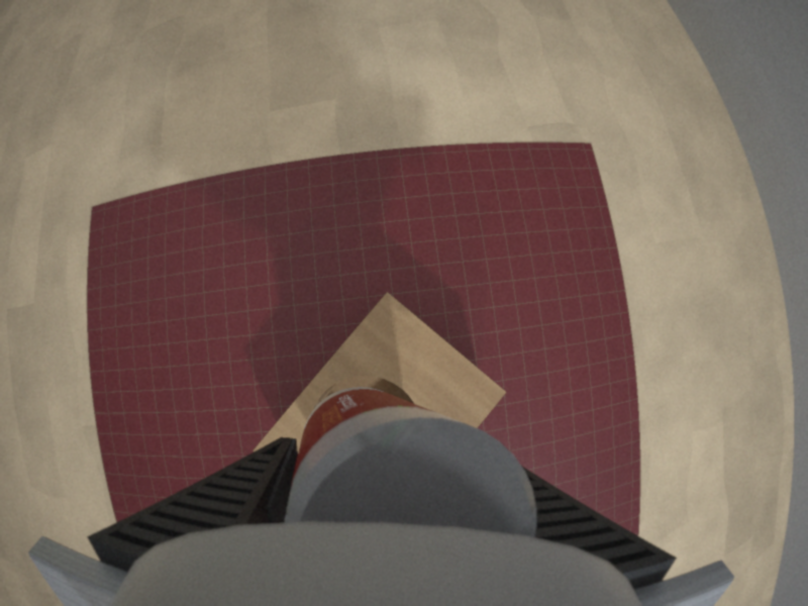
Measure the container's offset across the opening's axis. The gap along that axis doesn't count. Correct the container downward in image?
No

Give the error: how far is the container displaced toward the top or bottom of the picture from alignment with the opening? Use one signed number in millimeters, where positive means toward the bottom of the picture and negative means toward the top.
+1.4 mm

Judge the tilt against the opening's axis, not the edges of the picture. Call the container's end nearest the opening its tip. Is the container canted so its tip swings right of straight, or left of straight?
Left

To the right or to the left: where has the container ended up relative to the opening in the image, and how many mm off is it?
To the left, 1.1 mm

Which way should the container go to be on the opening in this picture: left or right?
right

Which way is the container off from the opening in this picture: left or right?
left

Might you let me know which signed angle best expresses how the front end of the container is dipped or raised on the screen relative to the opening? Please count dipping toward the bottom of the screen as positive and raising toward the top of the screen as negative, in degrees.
+2.2°

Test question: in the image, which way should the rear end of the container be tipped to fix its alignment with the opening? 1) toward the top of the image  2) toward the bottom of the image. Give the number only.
2
